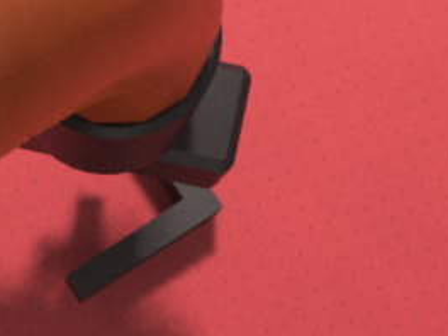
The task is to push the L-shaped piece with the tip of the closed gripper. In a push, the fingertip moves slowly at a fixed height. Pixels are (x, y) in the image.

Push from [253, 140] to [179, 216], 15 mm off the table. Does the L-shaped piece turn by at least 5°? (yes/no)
yes
